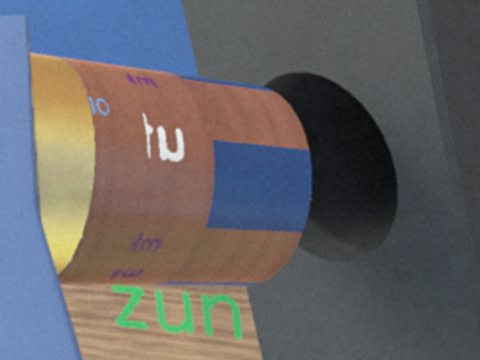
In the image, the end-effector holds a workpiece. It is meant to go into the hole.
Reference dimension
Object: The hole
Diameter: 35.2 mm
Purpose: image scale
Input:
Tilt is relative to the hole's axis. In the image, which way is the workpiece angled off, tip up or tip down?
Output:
Tip down
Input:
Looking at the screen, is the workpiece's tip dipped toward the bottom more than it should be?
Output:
Yes
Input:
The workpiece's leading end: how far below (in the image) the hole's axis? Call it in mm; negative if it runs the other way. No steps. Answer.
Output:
-2
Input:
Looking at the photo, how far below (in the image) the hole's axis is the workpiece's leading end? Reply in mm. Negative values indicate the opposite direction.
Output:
-2
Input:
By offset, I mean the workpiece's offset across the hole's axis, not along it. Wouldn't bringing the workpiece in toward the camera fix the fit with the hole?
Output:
No
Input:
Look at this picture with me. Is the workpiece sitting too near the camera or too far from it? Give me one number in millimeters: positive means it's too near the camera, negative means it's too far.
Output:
+3 mm
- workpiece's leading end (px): (245, 185)
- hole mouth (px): (314, 168)
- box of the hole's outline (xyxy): [244, 72, 397, 262]
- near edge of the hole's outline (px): (385, 138)
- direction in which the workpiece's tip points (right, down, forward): [0.88, 0.09, 0.48]
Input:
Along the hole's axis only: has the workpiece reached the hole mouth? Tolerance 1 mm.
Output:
no
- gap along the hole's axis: 18 mm
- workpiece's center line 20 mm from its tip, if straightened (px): (151, 224)
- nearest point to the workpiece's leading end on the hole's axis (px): (240, 200)
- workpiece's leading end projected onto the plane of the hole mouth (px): (319, 153)
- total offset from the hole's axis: 3 mm
